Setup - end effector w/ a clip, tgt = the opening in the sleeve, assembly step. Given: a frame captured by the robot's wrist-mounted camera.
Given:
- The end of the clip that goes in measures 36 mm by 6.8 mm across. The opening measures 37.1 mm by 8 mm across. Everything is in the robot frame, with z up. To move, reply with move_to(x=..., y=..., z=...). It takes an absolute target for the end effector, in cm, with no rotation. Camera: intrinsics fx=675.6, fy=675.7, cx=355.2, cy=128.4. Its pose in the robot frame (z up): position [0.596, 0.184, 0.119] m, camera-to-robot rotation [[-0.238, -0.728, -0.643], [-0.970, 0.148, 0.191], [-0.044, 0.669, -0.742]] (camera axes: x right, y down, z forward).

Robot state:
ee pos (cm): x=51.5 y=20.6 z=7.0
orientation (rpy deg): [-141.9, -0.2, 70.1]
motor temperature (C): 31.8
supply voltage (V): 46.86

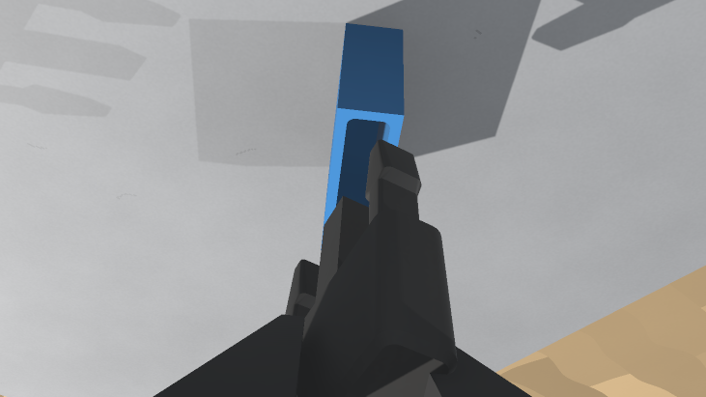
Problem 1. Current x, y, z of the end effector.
x=51.5 y=20.6 z=7.0
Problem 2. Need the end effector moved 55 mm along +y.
move_to(x=51.5, y=26.1, z=7.0)
